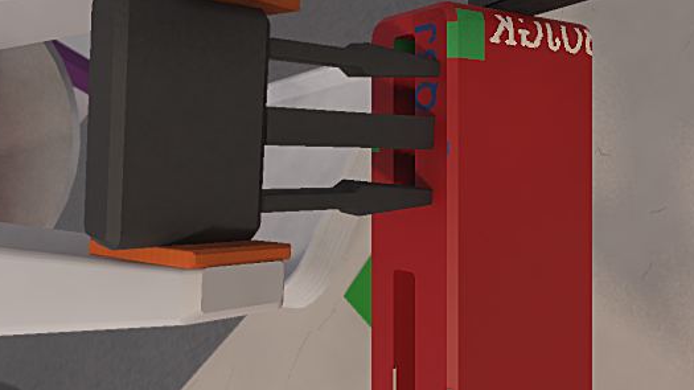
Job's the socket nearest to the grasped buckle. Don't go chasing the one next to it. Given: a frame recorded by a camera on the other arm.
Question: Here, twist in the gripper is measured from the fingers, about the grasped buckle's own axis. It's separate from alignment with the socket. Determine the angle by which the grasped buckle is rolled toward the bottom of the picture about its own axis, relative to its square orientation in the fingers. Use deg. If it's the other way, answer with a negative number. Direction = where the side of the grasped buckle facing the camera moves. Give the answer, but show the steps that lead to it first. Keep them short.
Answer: Across its tip, its midline runs from (419, 202) to (427, 61)
Square in the fingers, that would run from (423, 203) to (424, 61)
So it's rolled about 5° toward the bottom of the picture
Final answer: 5
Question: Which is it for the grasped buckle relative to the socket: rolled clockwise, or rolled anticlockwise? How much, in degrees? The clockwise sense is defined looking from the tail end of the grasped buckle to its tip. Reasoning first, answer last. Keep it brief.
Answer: Across its tip, its midline runs from (419, 202) to (427, 61)
Matched to the socket, that would run from (423, 203) to (423, 61)
So it's rolled about 5° clockwise
Final answer: clockwise, 5 degrees
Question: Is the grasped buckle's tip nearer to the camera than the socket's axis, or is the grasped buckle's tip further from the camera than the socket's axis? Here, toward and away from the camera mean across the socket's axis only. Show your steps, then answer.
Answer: Tip at (423, 132), socket at (403, 112)
Gap along the axis ≈ 0.6 mm
Pushed straight in, it lands at (426, 132)
Its miss has a component of 23.8 px nearer to the camera
Scale that way ≈ 3.8 px/mm
Offset = 23.8 / 3.8 = 6.3 mm
Final answer: nearer
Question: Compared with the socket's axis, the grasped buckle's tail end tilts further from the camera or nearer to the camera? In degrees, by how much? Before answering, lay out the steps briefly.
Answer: Tip at (423, 132)
30 mm back along its center line: (226, 123)
If it were straight, that would be at (214, 125)
The difference has a component of 10.1 px nearer to the camera
At about 3.09 px/mm, that's 10.1 / 3.09 = 3.3 mm
Its tail end leans asin(3.3 / 30) = 6° that way, so its tip points further from the camera
Final answer: nearer, 6 degrees
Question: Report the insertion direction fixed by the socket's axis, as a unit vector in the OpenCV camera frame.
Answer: [0.77, 0.00, 0.64]
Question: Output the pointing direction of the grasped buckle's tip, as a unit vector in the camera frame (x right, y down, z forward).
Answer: [0.69, 0.01, 0.72]
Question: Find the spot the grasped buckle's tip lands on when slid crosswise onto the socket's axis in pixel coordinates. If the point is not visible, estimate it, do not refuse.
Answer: (400, 111)
